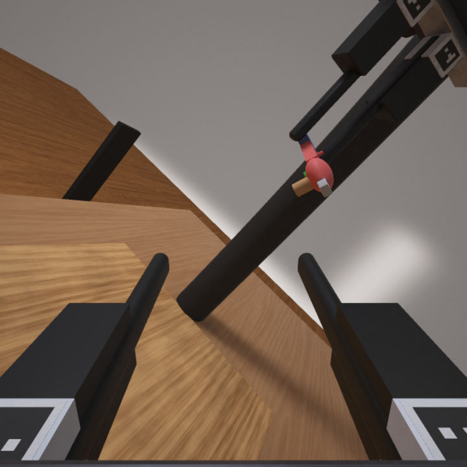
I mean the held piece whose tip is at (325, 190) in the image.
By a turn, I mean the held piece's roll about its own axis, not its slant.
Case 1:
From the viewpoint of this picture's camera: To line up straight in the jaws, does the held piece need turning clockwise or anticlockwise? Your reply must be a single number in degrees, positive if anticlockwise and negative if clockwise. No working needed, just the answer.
12
